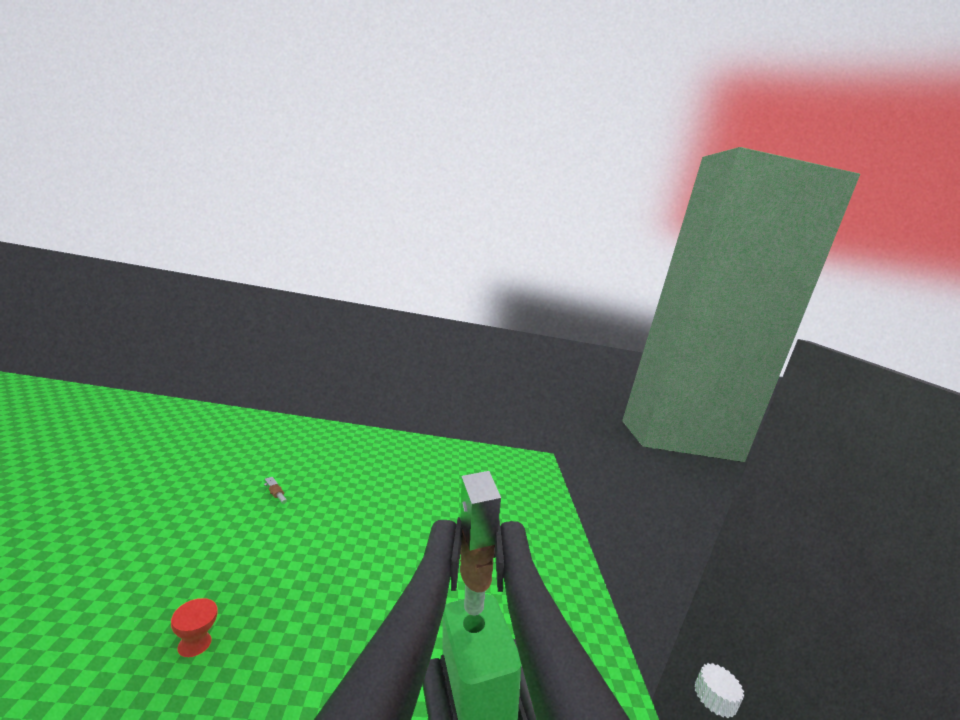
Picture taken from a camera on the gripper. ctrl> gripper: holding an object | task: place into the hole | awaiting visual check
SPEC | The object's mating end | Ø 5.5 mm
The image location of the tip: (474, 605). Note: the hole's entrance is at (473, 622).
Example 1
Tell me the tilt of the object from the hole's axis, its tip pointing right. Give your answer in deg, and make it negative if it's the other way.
-1
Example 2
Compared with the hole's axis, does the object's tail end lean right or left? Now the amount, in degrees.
right, 1°
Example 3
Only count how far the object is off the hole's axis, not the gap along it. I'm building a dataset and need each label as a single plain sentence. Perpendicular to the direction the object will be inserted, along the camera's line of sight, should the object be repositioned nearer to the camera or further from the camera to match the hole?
It should be repositioned further from the camera.
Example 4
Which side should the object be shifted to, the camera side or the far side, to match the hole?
The far side, 3.1 mm.
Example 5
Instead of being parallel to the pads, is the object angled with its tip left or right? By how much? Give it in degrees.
left, 1°
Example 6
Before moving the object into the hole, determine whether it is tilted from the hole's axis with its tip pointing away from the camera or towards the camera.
away
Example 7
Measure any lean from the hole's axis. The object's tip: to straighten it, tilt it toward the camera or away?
Toward, by 11°.
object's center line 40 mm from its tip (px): (479, 501)
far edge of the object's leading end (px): (474, 596)
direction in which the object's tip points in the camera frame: [-0.04, 0.87, 0.50]
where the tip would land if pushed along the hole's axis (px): (473, 632)
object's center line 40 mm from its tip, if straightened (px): (476, 479)
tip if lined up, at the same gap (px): (474, 596)
